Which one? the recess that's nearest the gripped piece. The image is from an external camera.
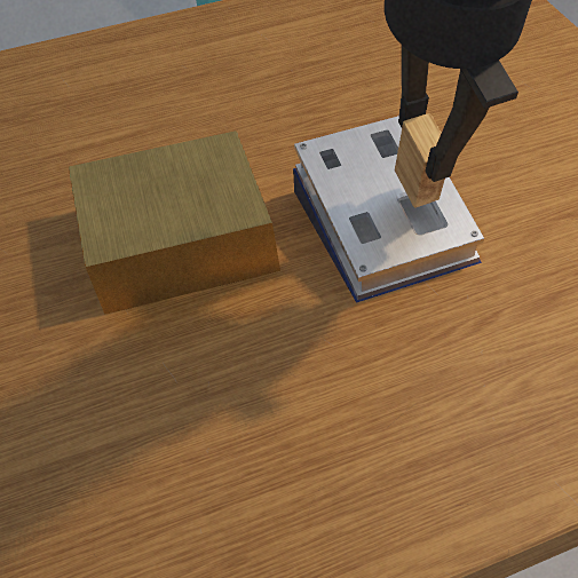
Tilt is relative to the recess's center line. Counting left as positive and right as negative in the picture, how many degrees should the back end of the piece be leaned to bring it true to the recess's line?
4°
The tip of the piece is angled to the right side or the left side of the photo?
It is angled to the left side.
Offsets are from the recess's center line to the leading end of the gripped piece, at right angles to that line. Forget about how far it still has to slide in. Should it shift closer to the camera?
Yes
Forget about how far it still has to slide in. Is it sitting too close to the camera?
No
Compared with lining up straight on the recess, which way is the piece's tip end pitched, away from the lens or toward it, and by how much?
Away from the lens, 6°
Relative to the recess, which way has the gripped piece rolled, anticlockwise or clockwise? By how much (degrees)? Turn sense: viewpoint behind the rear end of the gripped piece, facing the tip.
anticlockwise, 2°
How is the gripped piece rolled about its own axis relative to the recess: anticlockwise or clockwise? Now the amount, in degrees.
anticlockwise, 2°
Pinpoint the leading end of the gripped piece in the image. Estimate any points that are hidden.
[416, 184]
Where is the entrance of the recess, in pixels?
[421, 210]
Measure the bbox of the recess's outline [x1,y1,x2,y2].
[397, 188, 446, 233]
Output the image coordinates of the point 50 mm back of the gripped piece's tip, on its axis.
[426, 141]
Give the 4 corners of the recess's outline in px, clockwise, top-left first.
[397, 196], [425, 188], [446, 225], [417, 233]
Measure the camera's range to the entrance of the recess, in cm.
63.9 cm
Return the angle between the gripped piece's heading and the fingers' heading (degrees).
0°
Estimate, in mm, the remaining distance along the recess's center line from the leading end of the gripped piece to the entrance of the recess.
18.2 mm
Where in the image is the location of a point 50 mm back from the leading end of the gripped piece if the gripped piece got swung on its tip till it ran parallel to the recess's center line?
[422, 134]
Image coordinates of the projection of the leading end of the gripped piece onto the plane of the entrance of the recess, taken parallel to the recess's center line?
[414, 201]
